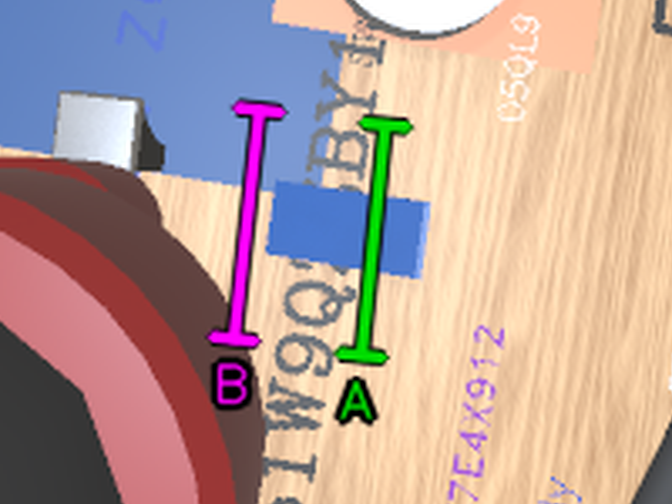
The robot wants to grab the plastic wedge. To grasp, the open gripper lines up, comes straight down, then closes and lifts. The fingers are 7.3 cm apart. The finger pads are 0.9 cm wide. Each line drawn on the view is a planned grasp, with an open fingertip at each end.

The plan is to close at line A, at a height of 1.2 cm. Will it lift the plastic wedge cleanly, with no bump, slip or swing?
Yes
